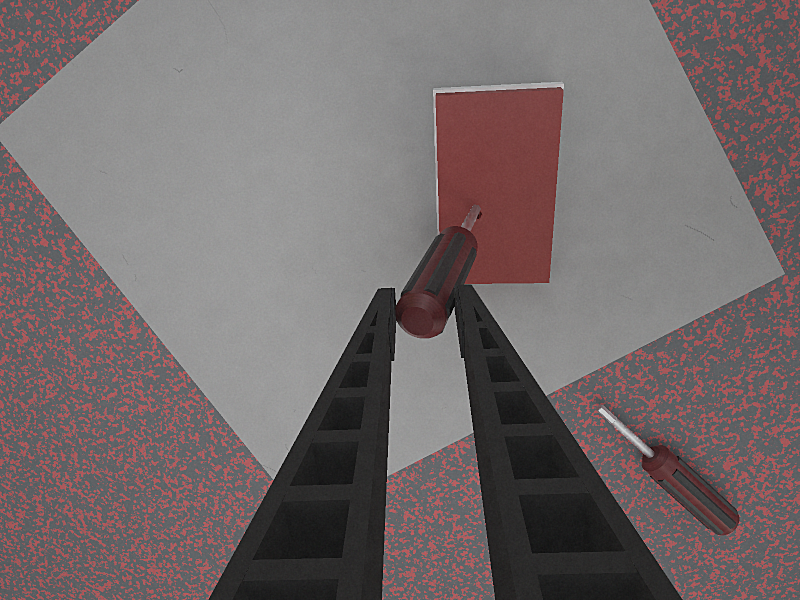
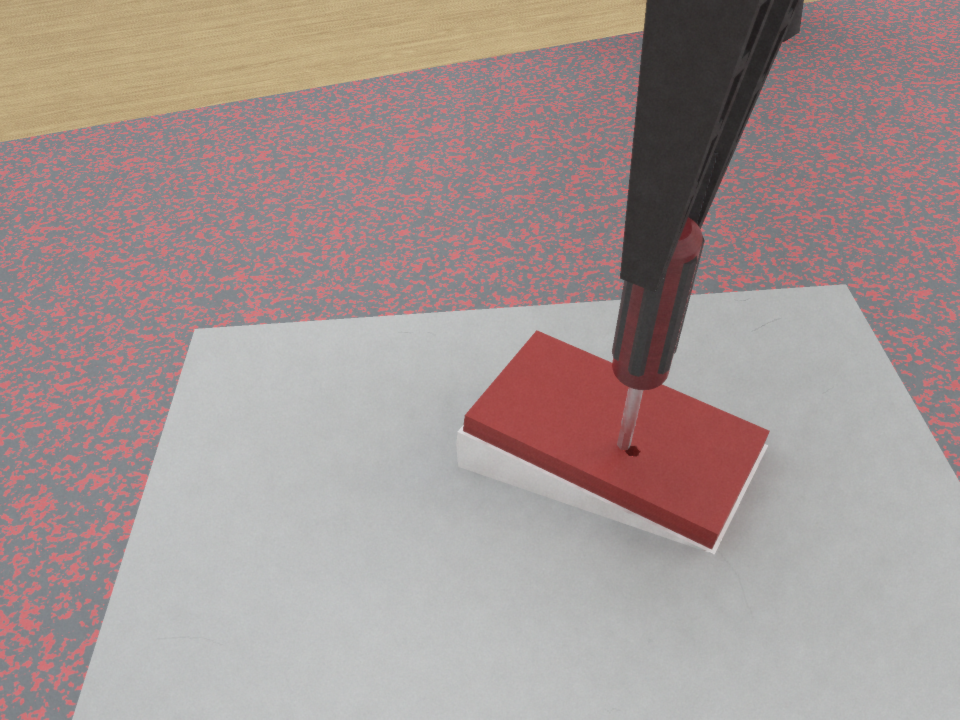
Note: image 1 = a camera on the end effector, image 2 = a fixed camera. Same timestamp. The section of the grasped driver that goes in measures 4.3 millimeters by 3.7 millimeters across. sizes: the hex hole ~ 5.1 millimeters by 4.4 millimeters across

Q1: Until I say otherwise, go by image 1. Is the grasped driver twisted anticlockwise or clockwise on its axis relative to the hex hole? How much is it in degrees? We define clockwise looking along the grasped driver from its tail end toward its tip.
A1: 0°

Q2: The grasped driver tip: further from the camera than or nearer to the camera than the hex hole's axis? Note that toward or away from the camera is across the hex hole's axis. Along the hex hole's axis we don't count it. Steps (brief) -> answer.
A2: Image 1: tip at (476,208), hex hole at (476,214)
Image 2: tip at (623,445), hex hole at (632,450)
Let g be the gap along the axis, d the offset away from image 1's camera, and s the offset to the right in image 1
s ≈ 0.2 mm
In image 1 it looks -2.7 mm out along the axis: 0.34 g + 0.94 d = -2.7
In image 2 it looks 0.8 mm out along the axis: 0.71 g - 0.09 d + 0.7 s = 0.8
Solving: g = 0.5 mm, d = -3.1 mm
Answer: nearer

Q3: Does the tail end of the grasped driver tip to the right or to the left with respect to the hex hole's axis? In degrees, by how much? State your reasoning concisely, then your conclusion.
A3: Tip at (476,208)
50 mm back along its center line: (451,256)
If it were straight, that would be at (480,255)
The difference has a component of 28.6 px to the left
At about 2.78 px/mm, that's 28.6 / 2.78 = 10.3 mm
Its tail end leans asin(10.3 / 50) = 12° that way, so its tip points to the right
Answer: left, 12°
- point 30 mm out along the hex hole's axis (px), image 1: (478,240)
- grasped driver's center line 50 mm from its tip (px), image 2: (645,346)
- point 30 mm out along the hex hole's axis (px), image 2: (652,380)
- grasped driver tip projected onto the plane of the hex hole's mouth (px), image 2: (623,446)
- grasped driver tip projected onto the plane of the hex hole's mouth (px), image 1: (476,208)
